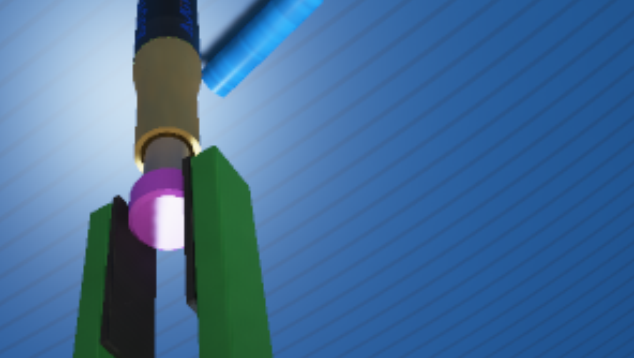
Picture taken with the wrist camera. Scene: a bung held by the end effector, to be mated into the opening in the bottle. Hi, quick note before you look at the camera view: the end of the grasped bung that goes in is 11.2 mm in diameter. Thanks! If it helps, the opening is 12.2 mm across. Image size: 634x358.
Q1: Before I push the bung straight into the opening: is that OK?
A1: Yes. It's lined up and straight, so guide it straight in.
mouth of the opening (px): (167, 155)
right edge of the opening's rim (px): (194, 155)
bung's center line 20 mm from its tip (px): (167, 210)
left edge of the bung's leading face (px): (145, 155)
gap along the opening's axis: 0.2 mm
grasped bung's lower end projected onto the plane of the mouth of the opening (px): (167, 155)
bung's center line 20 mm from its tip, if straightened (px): (167, 209)
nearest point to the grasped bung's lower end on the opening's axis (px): (167, 155)
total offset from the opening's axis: 0.0 mm
